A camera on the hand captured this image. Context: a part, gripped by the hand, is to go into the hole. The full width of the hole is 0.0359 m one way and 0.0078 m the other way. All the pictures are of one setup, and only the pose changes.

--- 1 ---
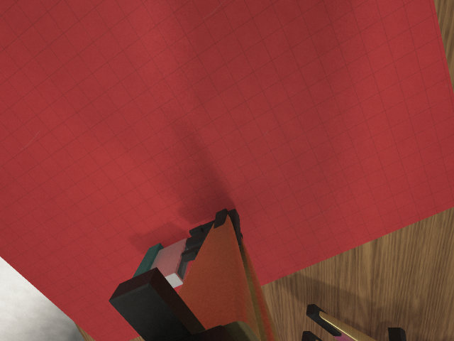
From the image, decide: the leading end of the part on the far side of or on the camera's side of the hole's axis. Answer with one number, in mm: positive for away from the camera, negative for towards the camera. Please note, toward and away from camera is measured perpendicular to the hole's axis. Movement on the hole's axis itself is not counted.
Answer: -6.3

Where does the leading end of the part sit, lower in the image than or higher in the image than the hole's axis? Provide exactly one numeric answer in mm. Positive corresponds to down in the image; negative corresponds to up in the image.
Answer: -8.5

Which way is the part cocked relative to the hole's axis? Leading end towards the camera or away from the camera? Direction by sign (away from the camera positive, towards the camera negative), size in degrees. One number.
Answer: -2

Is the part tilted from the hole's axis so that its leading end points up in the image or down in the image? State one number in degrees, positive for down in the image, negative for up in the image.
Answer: -2

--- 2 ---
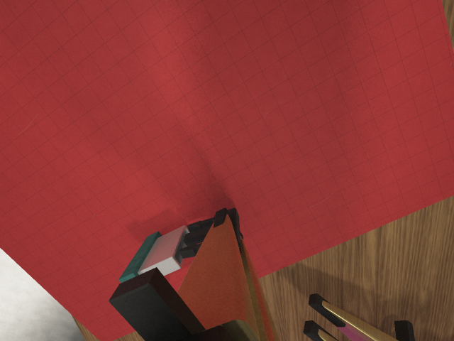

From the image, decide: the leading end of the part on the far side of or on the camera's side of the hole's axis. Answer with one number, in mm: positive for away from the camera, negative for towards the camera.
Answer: -1.4

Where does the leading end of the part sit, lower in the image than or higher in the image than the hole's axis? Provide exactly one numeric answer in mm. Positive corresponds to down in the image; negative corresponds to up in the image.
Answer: -1.8

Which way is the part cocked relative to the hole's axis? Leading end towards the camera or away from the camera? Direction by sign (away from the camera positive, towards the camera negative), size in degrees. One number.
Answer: -4

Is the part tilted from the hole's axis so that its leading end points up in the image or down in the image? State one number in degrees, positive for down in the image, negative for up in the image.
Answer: -8

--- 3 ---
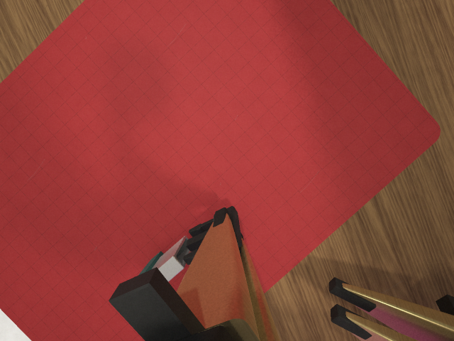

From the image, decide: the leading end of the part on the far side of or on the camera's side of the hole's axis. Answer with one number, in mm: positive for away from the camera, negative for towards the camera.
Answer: +0.3

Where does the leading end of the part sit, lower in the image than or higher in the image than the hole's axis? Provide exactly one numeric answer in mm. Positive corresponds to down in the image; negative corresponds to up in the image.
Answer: -0.3

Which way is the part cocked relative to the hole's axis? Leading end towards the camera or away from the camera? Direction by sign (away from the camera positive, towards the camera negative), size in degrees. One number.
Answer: +6

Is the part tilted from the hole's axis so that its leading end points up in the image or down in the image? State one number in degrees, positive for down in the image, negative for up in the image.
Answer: -15

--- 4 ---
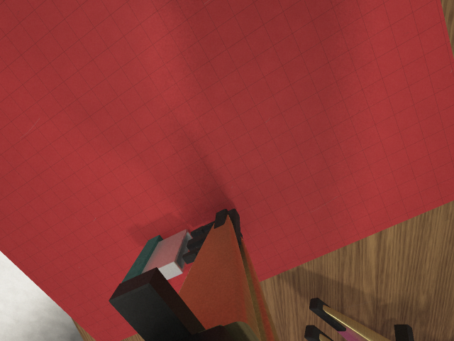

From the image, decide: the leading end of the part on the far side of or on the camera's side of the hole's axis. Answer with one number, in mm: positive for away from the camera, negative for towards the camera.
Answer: 0.0

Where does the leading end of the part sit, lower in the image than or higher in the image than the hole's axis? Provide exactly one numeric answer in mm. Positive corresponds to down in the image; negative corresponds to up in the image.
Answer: 0.0

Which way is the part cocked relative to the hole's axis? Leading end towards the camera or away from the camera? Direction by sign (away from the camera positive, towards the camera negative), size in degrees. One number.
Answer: 0

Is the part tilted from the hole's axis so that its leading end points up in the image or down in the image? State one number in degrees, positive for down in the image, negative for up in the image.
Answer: 0

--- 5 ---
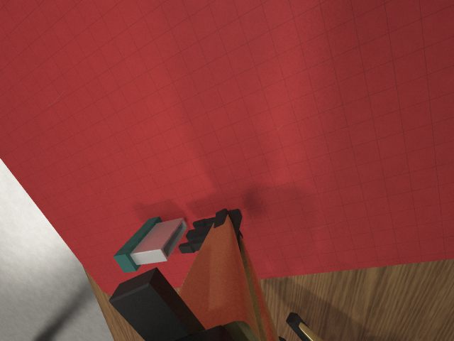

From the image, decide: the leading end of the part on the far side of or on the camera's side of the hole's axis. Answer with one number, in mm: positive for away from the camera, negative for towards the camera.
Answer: +2.6

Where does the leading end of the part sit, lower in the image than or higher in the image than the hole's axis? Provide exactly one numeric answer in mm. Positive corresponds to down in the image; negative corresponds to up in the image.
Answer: +1.1

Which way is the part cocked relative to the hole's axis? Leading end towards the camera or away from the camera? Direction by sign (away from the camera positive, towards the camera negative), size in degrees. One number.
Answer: +1

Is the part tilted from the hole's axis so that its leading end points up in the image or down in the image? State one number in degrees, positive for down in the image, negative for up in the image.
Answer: +1

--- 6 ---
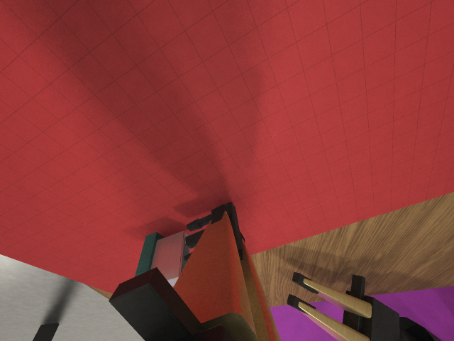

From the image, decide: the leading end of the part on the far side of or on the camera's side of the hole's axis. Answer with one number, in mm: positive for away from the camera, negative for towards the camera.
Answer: -7.8

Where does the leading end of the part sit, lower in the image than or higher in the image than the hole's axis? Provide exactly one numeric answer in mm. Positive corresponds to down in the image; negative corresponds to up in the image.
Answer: -8.0

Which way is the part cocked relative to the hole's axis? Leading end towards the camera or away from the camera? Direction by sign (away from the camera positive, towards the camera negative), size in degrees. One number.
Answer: -2

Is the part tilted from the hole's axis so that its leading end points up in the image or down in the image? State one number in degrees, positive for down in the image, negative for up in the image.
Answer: +3
